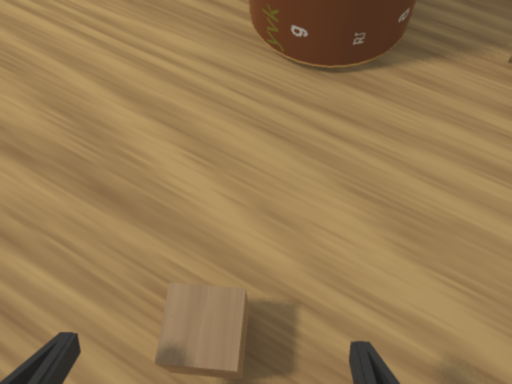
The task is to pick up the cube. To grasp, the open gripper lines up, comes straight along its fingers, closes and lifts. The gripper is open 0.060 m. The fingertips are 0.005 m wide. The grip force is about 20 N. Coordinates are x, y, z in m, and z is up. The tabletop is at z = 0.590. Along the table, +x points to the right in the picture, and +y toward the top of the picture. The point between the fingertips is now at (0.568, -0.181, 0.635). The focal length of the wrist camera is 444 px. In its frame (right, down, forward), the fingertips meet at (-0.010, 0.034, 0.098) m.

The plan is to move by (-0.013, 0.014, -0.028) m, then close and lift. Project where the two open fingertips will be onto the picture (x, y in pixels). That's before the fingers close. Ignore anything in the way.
(81, 311) and (284, 316)

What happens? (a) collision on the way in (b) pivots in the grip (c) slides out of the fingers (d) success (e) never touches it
d
